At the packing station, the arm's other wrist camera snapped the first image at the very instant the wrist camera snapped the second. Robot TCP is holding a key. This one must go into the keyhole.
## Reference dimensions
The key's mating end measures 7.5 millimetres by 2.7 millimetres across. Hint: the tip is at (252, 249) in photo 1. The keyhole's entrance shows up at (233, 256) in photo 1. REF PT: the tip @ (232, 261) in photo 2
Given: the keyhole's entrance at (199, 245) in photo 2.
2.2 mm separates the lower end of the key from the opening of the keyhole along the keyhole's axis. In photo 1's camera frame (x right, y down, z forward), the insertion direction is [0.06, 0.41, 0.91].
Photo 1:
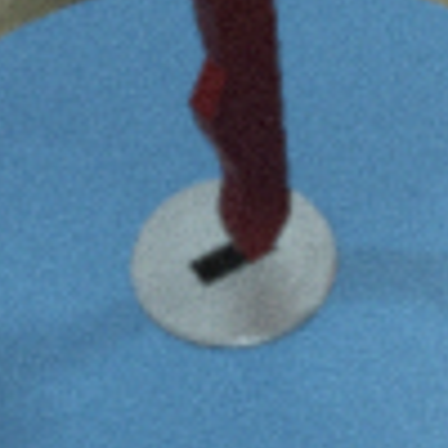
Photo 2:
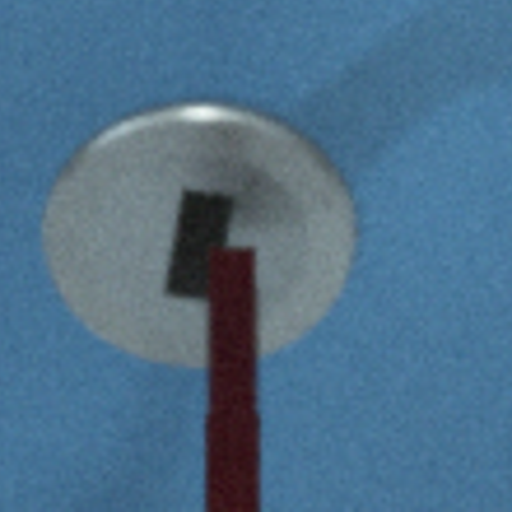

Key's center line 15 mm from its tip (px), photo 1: (239, 135)
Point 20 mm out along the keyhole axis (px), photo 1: (212, 103)
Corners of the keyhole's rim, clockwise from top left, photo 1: (186, 263), (260, 225), (279, 249), (204, 288)
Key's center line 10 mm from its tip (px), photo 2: (232, 406)
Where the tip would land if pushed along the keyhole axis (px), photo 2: (232, 233)
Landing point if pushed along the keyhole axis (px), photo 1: (254, 264)
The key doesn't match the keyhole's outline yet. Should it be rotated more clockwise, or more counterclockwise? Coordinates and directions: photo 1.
It should be rotated more clockwise.
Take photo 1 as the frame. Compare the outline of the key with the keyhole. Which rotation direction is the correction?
Clockwise
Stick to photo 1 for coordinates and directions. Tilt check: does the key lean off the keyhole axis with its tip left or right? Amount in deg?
0°
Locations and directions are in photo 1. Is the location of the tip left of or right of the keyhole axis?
Right
